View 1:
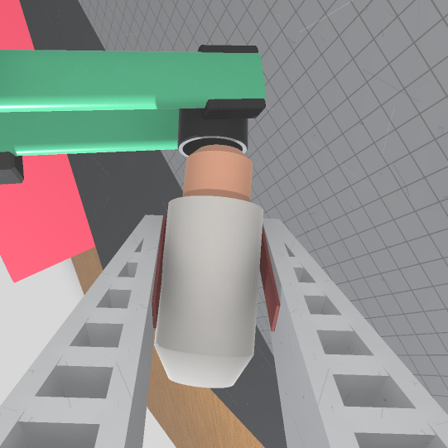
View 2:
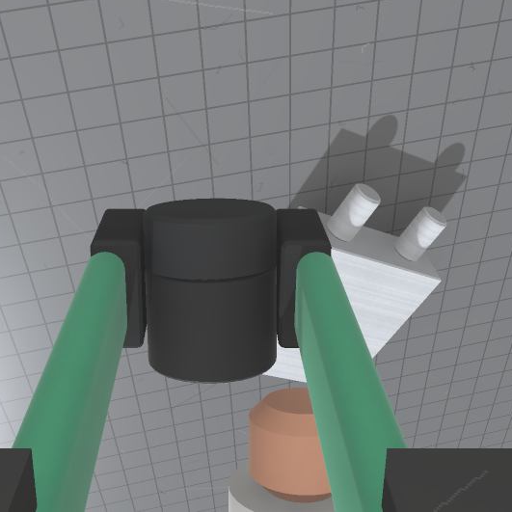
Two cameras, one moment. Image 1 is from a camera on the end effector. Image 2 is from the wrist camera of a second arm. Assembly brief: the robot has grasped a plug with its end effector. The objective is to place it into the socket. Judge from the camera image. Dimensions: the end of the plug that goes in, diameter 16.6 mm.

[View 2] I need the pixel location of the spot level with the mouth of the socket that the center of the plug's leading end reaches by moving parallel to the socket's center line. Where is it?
(302, 361)
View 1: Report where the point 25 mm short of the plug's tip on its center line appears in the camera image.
(211, 253)
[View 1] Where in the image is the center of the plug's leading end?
(220, 153)
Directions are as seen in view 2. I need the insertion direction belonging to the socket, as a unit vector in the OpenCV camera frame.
[-0.02, -0.98, -0.21]
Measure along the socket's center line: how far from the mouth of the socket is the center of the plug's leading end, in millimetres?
6.4 mm
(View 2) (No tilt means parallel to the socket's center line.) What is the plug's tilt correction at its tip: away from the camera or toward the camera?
The tip needs 3.5° toward the camera.
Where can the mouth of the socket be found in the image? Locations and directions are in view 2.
(212, 359)
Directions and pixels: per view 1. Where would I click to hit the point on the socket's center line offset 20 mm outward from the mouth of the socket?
(210, 218)
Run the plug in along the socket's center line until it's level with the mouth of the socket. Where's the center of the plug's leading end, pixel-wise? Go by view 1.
(220, 129)
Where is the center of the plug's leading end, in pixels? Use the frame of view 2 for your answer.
(301, 400)
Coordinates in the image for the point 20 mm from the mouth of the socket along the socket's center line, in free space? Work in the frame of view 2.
(214, 476)
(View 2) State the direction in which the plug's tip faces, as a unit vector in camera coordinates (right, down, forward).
[-0.01, -0.99, -0.15]
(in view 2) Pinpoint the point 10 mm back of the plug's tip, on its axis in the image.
(301, 460)
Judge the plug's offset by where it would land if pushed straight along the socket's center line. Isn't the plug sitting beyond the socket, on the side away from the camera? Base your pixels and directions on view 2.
No
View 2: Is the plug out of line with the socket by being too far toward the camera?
Yes
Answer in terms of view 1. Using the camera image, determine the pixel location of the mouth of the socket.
(212, 149)
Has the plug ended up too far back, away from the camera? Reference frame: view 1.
No
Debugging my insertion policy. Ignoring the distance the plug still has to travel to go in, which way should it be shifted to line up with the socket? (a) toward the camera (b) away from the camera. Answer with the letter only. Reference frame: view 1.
b
